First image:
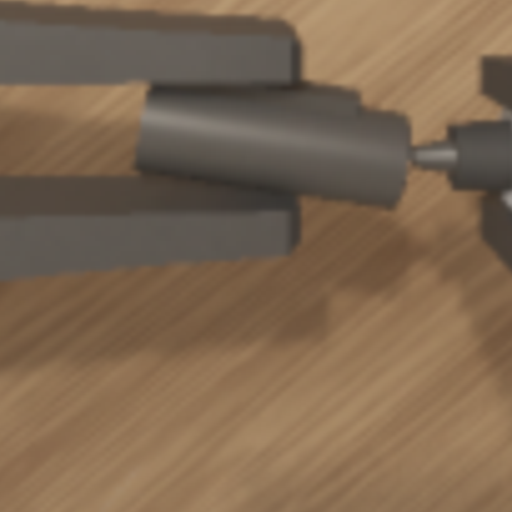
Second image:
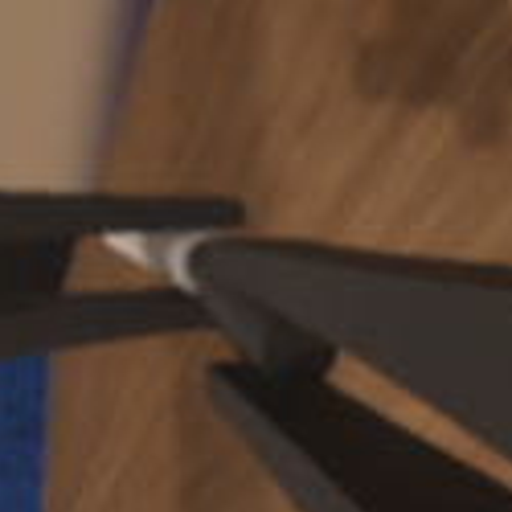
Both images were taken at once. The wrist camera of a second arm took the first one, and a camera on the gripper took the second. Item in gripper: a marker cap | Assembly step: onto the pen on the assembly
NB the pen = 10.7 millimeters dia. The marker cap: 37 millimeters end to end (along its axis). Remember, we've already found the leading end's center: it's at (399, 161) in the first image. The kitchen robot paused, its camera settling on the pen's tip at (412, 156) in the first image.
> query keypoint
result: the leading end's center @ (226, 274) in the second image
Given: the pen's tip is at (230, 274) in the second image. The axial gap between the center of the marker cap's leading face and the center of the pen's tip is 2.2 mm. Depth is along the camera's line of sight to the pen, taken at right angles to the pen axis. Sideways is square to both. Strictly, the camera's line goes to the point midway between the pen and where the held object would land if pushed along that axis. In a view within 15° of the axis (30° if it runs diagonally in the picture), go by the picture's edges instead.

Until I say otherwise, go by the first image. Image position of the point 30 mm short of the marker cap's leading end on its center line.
(193, 128)
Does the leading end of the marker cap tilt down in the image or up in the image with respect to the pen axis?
Down
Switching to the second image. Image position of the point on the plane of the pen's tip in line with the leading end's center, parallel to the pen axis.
(222, 273)
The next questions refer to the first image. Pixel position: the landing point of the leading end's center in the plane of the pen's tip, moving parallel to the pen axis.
(414, 161)
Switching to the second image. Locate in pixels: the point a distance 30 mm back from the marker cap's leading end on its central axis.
(283, 332)
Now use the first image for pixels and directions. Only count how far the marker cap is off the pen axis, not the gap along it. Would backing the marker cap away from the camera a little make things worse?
No
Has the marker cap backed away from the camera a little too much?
No
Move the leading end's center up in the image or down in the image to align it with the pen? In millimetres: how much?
Up, 0.7 mm
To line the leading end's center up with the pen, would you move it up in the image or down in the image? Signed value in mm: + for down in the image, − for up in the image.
-0.7
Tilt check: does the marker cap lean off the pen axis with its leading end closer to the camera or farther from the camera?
Farther
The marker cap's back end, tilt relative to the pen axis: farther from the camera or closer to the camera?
Closer
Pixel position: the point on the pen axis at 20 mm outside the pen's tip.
(275, 158)
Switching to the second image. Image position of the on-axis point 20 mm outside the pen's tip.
(266, 291)
